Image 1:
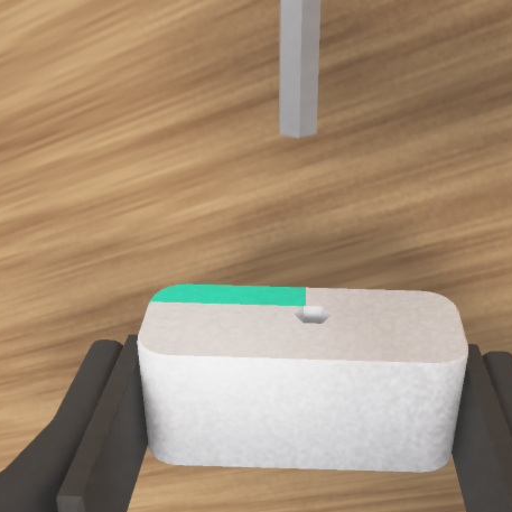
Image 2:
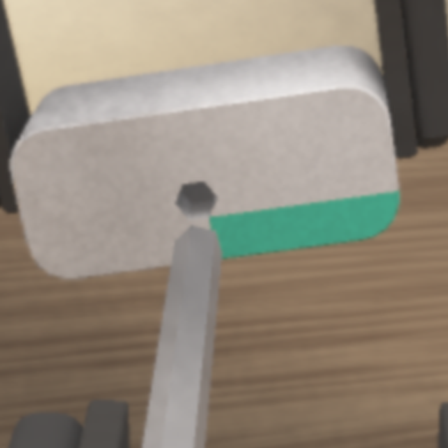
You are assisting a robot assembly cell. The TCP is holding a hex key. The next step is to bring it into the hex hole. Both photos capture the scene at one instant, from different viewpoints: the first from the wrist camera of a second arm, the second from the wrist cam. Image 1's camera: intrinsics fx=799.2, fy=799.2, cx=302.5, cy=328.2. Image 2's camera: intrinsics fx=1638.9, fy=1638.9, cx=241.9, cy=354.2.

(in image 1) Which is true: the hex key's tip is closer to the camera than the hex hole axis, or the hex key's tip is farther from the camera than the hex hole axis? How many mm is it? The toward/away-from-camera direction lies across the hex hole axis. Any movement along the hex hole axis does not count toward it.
closer, 4 mm
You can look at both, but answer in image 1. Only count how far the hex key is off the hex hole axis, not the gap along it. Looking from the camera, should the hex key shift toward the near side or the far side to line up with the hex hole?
Far side
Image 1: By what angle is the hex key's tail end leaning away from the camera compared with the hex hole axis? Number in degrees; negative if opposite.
3
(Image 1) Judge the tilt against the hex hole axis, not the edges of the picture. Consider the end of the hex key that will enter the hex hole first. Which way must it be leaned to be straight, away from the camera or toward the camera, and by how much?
Away from the camera, 3°
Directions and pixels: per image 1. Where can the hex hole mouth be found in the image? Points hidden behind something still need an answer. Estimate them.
[312, 314]
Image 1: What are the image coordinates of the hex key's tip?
[297, 132]
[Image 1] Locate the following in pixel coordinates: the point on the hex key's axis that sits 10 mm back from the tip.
[299, 27]
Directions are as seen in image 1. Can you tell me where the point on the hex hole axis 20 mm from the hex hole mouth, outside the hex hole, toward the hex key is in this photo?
[318, 155]
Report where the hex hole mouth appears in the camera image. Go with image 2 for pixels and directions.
[196, 200]
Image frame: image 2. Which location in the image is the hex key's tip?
[198, 245]
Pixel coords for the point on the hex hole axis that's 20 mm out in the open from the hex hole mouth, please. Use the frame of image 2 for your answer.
[183, 273]
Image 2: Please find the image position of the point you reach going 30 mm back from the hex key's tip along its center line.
[177, 416]
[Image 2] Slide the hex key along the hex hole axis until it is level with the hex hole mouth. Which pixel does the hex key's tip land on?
[212, 161]
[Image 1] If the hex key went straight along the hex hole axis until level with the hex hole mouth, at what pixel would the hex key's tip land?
[293, 331]
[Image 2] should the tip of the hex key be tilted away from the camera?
yes
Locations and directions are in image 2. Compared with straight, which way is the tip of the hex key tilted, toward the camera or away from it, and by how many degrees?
Toward the camera, 2°
